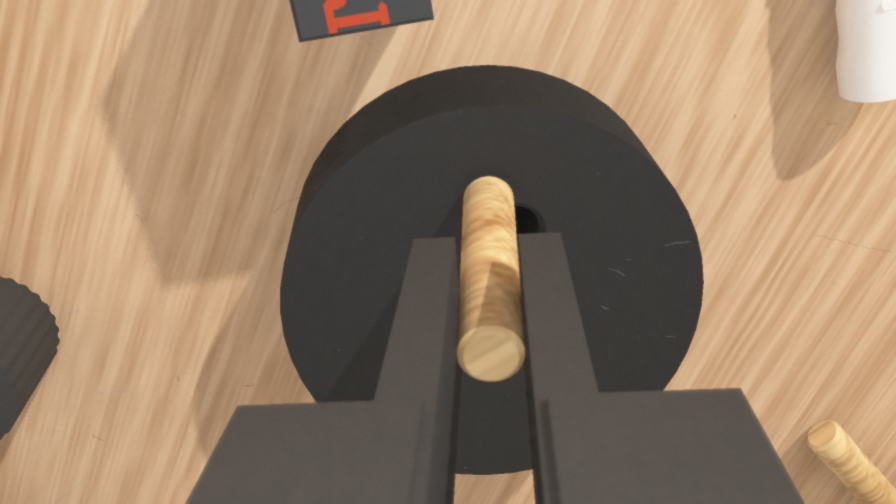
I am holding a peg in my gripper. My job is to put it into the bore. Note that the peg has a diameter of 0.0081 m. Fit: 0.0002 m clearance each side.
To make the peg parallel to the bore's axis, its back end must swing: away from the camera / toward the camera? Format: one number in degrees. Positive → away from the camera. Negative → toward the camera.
0
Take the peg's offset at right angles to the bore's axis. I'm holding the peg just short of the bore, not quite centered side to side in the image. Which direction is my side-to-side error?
Leftward.
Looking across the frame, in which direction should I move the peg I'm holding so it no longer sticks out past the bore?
To the right.
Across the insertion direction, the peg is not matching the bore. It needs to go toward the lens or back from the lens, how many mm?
Back from the lens, 7.8 mm.
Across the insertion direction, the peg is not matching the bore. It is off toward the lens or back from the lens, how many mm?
Toward the lens, 7.8 mm.
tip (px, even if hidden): (488, 197)
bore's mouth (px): (515, 231)
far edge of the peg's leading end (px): (493, 215)
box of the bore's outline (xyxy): [489, 208, 540, 254]
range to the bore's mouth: 15.2 cm
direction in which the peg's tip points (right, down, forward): [0.03, -0.47, 0.88]
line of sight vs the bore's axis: 27°
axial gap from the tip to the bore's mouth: 1.2 mm
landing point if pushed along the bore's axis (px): (487, 194)
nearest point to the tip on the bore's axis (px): (516, 234)
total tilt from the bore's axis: 5°
